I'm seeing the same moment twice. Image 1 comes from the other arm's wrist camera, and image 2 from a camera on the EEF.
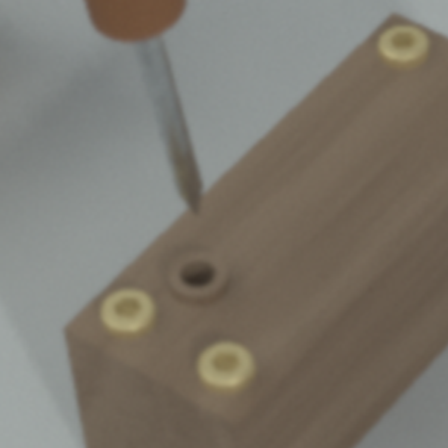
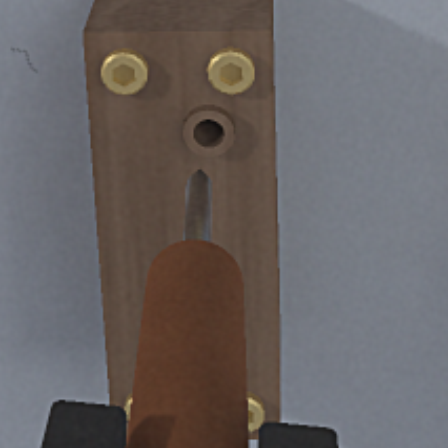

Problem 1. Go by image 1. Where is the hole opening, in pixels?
(197, 274)
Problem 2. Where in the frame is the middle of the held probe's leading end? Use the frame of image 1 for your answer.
(197, 214)
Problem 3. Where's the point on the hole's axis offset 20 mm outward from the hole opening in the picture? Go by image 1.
(183, 149)
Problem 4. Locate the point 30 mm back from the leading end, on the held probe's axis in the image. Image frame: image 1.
(143, 25)
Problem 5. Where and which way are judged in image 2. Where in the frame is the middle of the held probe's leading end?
(200, 170)
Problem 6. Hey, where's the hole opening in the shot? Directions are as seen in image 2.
(208, 133)
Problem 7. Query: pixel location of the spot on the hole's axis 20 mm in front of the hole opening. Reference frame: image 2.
(201, 207)
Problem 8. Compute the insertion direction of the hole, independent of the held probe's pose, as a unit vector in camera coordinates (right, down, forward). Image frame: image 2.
[0.12, -0.33, 0.94]
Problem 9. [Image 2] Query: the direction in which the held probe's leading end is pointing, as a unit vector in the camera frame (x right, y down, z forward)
[0.08, -0.21, 0.97]
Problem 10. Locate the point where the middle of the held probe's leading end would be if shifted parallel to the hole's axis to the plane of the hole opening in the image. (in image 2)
(204, 135)
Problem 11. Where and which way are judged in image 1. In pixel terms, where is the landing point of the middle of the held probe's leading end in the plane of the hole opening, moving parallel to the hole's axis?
(203, 275)
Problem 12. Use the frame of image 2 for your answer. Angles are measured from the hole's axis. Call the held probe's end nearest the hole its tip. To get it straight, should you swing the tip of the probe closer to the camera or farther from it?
closer
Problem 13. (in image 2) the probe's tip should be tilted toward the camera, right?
yes
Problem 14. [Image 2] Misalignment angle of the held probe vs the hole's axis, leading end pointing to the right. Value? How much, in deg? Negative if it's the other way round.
-1
